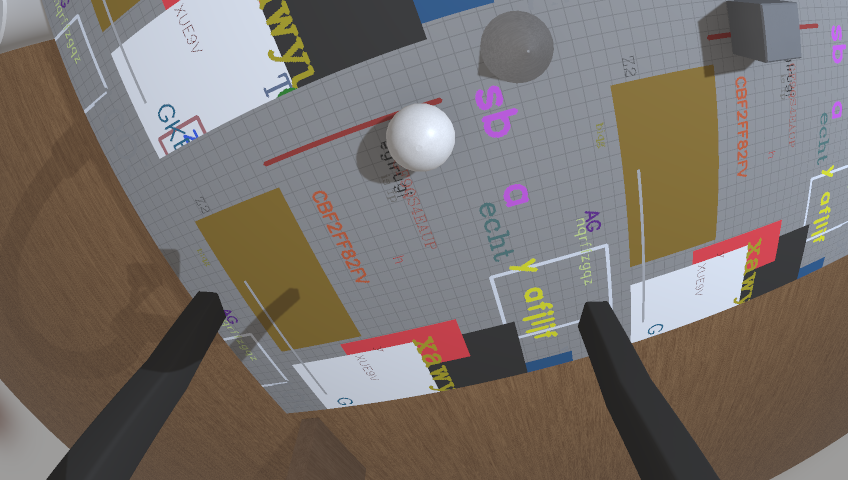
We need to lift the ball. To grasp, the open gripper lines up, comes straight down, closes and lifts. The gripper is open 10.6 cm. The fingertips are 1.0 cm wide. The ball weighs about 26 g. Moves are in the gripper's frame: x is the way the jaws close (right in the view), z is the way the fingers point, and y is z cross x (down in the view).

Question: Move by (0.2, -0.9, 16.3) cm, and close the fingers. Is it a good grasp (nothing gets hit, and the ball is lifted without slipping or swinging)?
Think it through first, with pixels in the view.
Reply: Open fingertips: (337, 126) and (506, 127)
Their height above the table: 2.5 cm
Way in: clear.
The fingers overlap it by 1.8 cm from their tips.
Width at the pads: 4.1 cm
Once gripped, the pads press on it about 20° from head-on.
Weight: about 26 g
Center of mass: (420, 137), 0.9 cm horizontally from the middle of where it's gripped
The pads can hold that.
Answer: Yes.
